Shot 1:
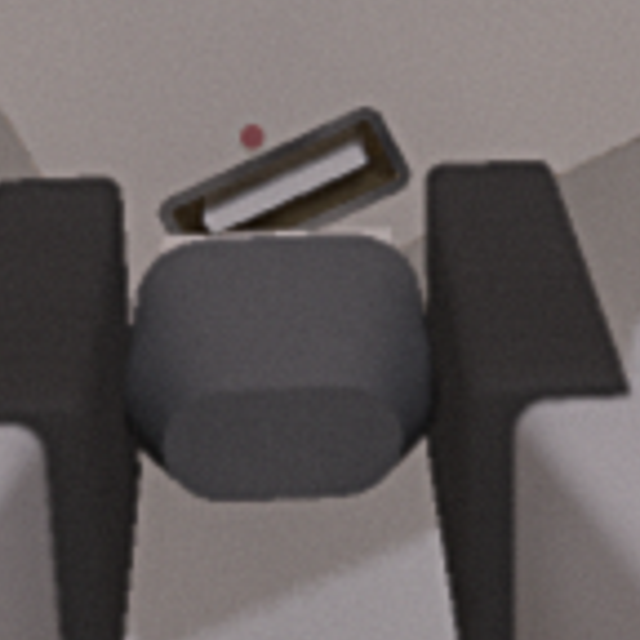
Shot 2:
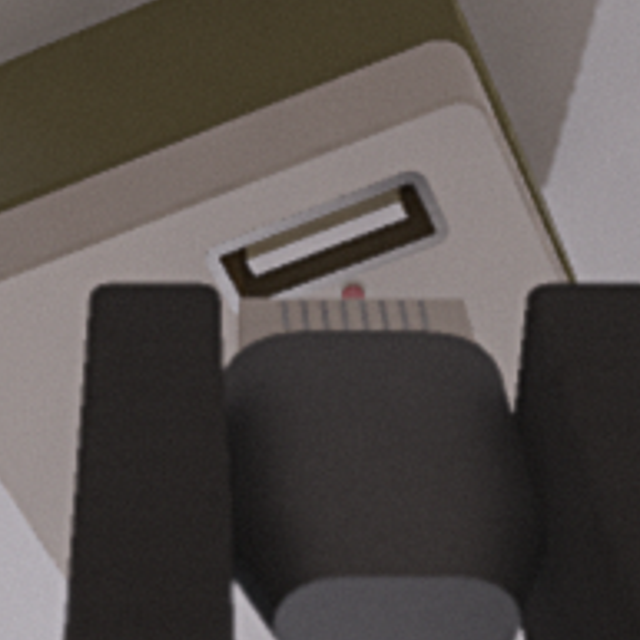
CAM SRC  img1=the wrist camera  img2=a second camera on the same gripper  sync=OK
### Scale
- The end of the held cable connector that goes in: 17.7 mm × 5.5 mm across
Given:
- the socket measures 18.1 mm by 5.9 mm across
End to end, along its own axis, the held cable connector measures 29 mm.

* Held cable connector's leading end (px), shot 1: (278, 263)
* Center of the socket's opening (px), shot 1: (284, 194)
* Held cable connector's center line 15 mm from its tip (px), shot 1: (280, 350)
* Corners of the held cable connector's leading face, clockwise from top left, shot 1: (160, 235), (392, 226), (393, 291), (164, 301)
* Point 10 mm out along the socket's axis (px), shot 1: (284, 244)
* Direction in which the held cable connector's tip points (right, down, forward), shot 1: [-0.07, -0.36, 0.93]
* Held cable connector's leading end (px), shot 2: (349, 325)
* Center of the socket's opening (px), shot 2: (327, 244)
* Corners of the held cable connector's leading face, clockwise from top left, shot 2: (238, 296), (464, 296), (459, 352), (236, 352)
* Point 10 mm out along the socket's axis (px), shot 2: (340, 319)
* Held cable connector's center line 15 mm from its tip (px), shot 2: (371, 464)
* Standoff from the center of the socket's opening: 12 mm
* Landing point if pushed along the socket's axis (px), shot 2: (334, 236)
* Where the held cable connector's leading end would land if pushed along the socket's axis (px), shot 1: (278, 203)

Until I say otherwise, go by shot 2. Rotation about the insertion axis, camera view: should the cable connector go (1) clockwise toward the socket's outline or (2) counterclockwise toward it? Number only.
2

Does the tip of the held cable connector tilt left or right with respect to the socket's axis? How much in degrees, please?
1° right

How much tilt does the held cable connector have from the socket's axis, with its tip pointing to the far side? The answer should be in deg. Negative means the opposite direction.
-1

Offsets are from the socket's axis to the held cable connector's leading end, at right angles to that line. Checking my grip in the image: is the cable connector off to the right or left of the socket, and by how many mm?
Right, 1 mm

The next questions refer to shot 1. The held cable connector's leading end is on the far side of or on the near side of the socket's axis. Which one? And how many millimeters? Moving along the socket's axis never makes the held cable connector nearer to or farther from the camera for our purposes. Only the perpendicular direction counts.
1 mm to the far side

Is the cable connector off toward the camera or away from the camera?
away from the camera
